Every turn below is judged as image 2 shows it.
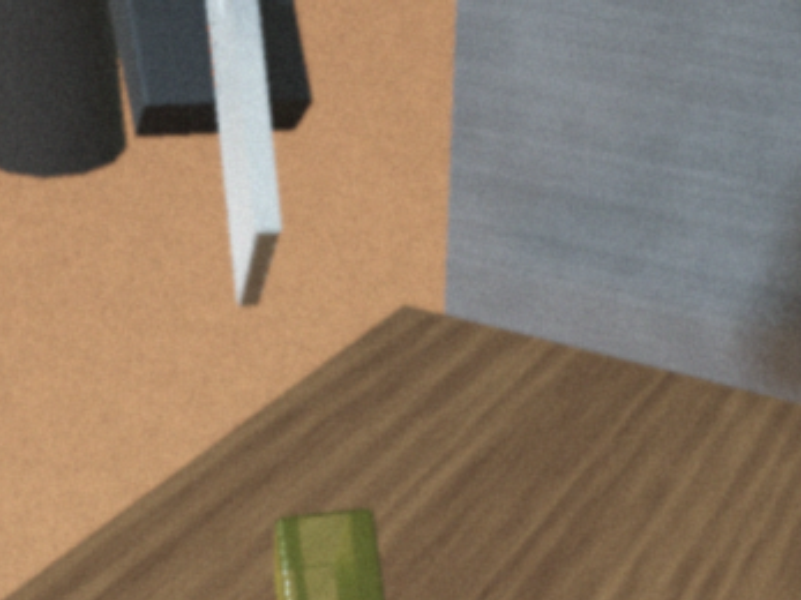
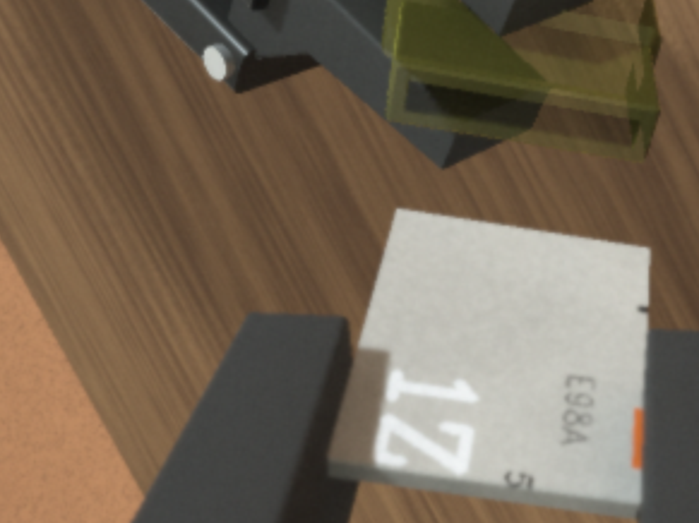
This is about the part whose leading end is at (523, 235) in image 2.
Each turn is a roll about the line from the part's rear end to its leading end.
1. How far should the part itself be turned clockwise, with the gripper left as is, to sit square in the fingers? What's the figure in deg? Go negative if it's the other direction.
-7.8
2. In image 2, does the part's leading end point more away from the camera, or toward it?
Away
